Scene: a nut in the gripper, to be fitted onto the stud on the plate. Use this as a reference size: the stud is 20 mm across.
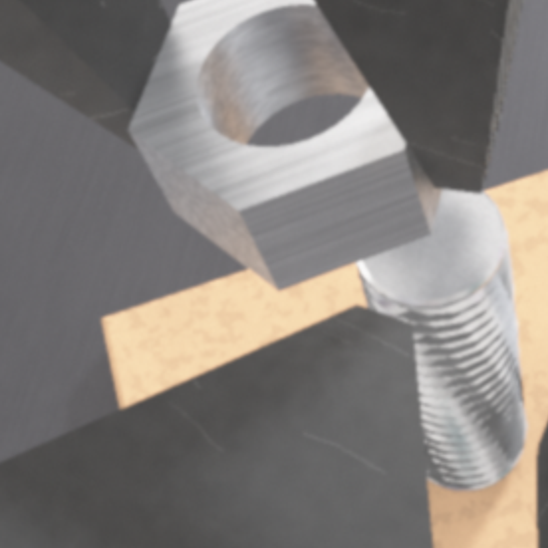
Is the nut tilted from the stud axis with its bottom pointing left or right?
right

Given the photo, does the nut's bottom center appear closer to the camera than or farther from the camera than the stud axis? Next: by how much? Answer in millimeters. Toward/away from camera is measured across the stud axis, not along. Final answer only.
farther, 6.7 mm

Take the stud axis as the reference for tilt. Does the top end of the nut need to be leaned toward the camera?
Yes

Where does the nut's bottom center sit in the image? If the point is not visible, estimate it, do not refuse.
(320, 160)

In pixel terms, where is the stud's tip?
(429, 236)

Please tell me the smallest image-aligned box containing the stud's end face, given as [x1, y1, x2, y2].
[358, 175, 501, 299]

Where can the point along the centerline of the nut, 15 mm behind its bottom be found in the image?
(289, 84)

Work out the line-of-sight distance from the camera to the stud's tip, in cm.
18.2 cm

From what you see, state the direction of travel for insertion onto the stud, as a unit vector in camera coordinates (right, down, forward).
[0.08, 0.60, 0.79]
